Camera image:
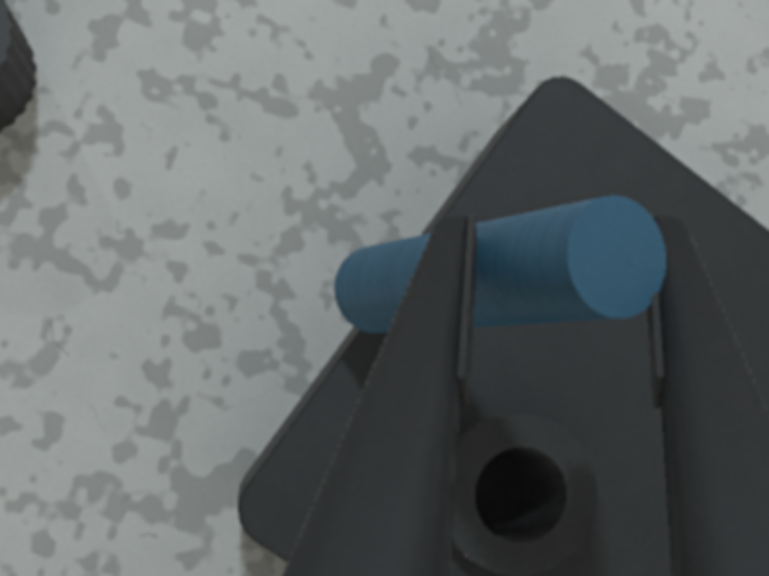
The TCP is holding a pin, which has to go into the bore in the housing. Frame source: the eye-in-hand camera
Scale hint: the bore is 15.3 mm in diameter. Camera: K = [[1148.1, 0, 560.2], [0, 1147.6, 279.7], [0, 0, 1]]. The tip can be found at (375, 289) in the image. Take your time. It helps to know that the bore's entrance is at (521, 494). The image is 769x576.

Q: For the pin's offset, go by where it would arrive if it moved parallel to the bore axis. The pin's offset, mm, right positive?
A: -24.4 mm
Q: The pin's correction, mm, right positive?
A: 24.4 mm
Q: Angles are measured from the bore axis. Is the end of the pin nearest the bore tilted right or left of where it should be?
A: left
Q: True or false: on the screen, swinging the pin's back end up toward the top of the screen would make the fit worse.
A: False
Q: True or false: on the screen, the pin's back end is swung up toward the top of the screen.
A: False
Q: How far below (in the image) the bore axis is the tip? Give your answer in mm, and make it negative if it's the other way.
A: -32.3
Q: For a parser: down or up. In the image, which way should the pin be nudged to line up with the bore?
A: down
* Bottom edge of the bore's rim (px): (521, 542)
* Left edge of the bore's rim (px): (474, 495)
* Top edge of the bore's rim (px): (521, 446)
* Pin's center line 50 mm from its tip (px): (553, 265)
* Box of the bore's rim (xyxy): [474, 446, 566, 542]
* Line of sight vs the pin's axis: 25.3°
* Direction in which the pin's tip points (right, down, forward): [-0.56, 0.06, 0.82]
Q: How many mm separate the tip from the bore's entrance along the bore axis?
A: Unclear from nearly end-on: about 0 to 13 mm. A side view would settle it.
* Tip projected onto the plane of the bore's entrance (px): (372, 291)
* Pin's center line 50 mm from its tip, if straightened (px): (424, 244)
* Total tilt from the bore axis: 18.8°
